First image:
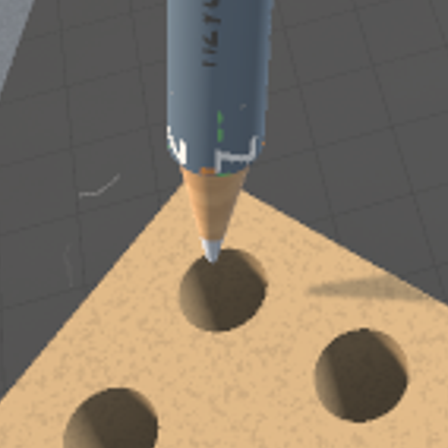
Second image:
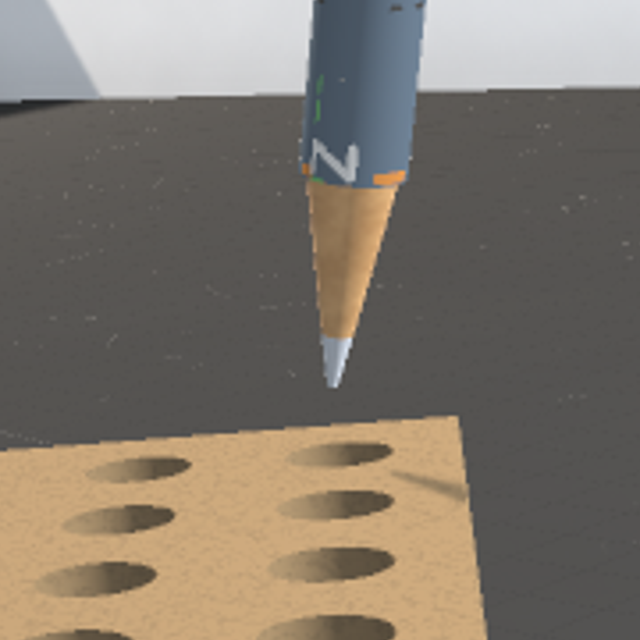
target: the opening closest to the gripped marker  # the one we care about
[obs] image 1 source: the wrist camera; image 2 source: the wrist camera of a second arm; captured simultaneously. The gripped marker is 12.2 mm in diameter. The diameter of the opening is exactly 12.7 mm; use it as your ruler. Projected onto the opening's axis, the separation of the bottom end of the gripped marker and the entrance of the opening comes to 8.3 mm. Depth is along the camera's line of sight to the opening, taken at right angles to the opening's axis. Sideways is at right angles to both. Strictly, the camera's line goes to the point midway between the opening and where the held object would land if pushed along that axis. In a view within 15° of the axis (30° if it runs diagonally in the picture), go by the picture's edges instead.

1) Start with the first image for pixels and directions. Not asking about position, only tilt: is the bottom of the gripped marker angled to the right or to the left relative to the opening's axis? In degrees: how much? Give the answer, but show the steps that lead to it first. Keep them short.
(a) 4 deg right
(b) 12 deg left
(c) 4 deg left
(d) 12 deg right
Bottom at x=211, y=258
30 mm back along its center line: x=216, y=112
If it were straight, that would be at x=165, y=128
The difference has a component of 53.5 px to the right
At about 8.3 px/mm, that's 53.5 / 8.3 = 6.4 mm
Its rear end leans asin(6.4 / 30) = 12° that way, so its bottom points to the left
=> b
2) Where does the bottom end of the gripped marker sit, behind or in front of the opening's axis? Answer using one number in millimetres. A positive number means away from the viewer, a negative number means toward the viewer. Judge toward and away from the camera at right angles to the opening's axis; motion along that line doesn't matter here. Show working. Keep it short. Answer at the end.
The first image: bottom at x=211, y=258, opening at x=222, y=289
The second image: bottom at x=332, y=385, opening at x=339, y=454
Let g be the gap along the axis, d the offset away from the first image's camera, and s the offset to the right in the first image
s ≈ 0.0 mm
In the first image it looks 4.2 mm out along the axis: 0.53 g + 0.85 d = 4.2
In the second image it looks 8.1 mm out along the axis: 0.97 g + 0.19 d - 0.13 s = 8.1
Solving: g = 8.4 mm, d = -0.3 mm
=> -0.3
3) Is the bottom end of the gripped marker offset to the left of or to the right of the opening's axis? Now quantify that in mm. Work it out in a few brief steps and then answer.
Bottom at x=211, y=258, opening at x=222, y=289
Gap along the axis ≈ 8.3 mm
Pushed straight in, it lands at x=223, y=290
Its miss has a component of 0.0 px to the right
Scale that way ≈ 7.33 px/mm
Offset = 0.0 / 7.33 = 0.0 mm
=> 0.0 mm
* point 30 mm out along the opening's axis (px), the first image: x=178, y=166
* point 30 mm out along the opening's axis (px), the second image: x=317, y=201
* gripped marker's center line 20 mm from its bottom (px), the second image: x=348, y=220
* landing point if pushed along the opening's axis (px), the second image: x=338, y=455
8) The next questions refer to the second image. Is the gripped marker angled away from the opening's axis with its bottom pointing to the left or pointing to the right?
left
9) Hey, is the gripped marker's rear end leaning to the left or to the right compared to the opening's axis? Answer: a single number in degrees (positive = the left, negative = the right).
-10
